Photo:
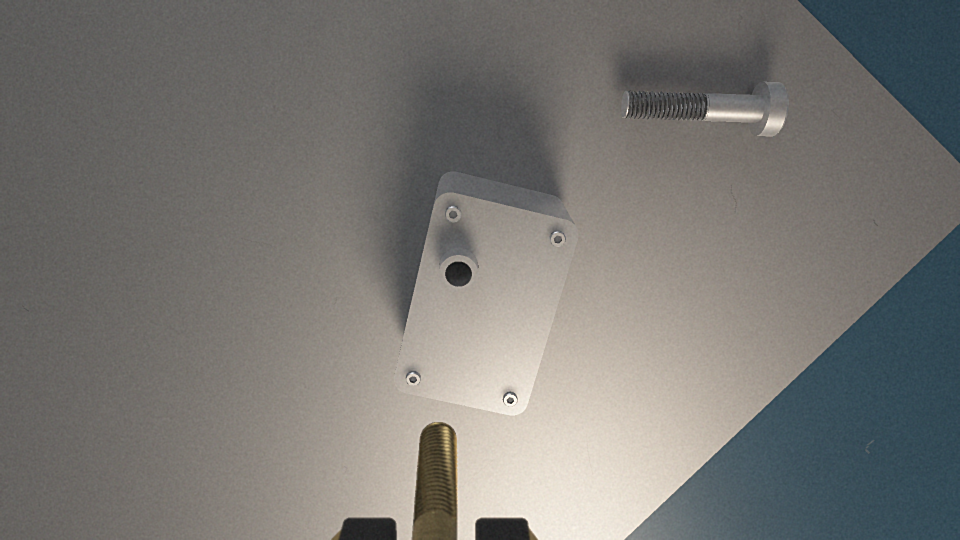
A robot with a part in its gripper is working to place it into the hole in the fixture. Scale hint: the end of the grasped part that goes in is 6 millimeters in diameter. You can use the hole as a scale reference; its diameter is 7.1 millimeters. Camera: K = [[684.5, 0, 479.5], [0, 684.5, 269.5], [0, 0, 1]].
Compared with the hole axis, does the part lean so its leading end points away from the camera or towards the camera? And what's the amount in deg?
0°
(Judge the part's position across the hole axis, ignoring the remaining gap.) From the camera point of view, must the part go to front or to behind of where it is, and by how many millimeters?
To front, 2 mm
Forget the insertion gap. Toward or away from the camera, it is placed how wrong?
Too far away from the camera
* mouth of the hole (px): [458, 274]
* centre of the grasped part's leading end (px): [438, 437]
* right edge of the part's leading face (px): [456, 437]
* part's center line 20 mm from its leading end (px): [435, 519]
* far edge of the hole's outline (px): [457, 286]
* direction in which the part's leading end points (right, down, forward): [-0.04, -0.31, 0.95]
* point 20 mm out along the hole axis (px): [457, 301]
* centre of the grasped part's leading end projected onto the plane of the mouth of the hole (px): [450, 279]
